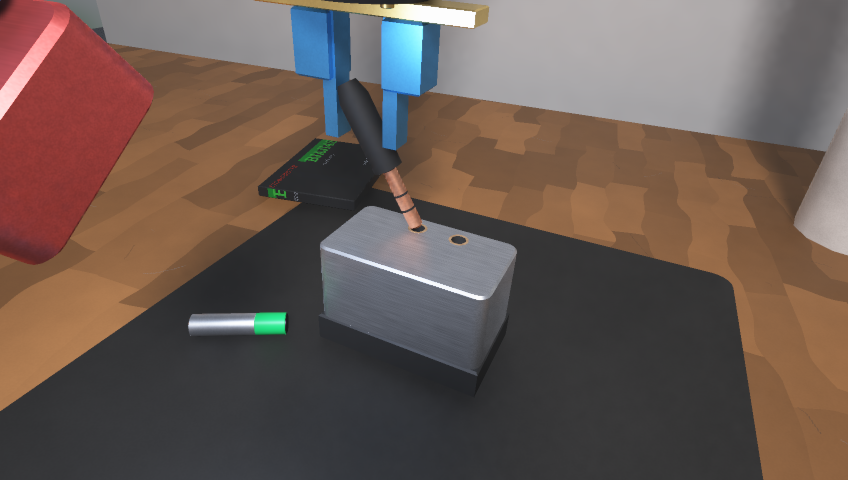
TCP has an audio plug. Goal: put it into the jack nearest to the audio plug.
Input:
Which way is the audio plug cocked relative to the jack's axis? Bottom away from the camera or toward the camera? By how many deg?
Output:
toward, 11 degrees

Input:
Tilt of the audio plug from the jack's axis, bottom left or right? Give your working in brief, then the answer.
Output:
Bottom at (416,226)
50 mm back along its center line: (367,126)
If it were straight, that would be at (422,121)
The difference has a component of 55.7 px left
At about 2.4 px/mm, that's 55.7 / 2.4 = 23.2 mm
Its top leans asin(23.2 / 50) = 28° that way, so its bottom points right
Answer: right

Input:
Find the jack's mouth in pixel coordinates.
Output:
(417,228)

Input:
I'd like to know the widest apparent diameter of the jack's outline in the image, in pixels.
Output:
15 px

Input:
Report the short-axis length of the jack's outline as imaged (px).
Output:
7 px

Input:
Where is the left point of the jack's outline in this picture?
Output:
(410,227)

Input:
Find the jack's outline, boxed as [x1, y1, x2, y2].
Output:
[410, 224, 424, 231]

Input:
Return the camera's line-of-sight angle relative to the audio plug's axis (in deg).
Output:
73 degrees

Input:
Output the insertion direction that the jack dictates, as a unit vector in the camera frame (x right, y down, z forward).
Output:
[-0.06, 0.85, 0.52]

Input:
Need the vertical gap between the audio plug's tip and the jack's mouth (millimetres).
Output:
1.2 mm

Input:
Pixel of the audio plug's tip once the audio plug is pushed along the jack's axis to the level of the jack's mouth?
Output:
(416,228)
